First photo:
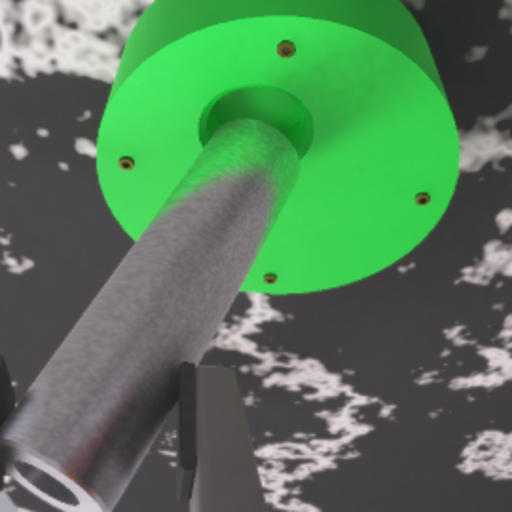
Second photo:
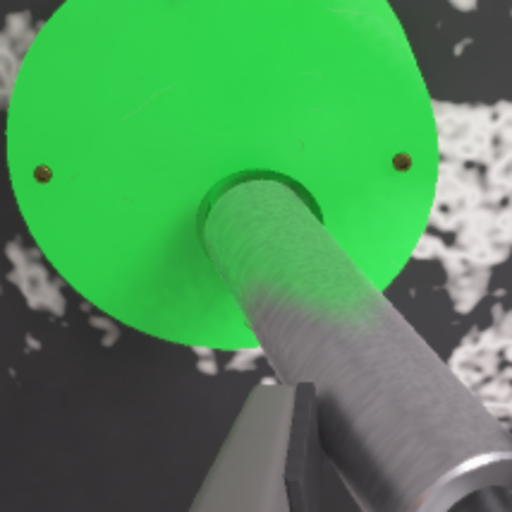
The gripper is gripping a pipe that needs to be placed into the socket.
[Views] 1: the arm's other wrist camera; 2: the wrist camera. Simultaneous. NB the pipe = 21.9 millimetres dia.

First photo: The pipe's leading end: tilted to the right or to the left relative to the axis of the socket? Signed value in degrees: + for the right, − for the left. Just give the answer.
+20.0

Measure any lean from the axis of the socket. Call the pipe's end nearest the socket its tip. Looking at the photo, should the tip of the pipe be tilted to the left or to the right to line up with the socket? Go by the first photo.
To the left.

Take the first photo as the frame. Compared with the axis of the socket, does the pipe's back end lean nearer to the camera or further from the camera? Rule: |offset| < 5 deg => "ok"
ok

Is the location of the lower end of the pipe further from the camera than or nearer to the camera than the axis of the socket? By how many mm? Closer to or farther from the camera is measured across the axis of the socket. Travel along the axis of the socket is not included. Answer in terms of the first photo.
Further, 3 mm

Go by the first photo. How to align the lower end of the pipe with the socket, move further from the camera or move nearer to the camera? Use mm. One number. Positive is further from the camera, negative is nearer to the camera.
-3

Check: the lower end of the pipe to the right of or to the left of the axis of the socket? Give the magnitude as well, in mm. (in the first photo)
0 mm
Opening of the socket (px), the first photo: (256, 132)
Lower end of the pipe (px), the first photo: (255, 159)
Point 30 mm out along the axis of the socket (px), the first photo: (253, 225)
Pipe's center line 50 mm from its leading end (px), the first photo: (154, 319)
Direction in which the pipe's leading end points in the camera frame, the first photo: [0.46, -0.61, 0.64]
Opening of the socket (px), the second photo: (259, 227)
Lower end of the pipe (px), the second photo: (256, 229)
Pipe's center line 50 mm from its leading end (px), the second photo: (354, 367)
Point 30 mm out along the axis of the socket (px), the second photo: (253, 308)
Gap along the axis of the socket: 6 mm
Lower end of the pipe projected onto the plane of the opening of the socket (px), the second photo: (257, 215)
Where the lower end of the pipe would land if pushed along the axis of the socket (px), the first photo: (255, 142)

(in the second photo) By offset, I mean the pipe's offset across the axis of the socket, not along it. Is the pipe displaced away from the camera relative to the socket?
No
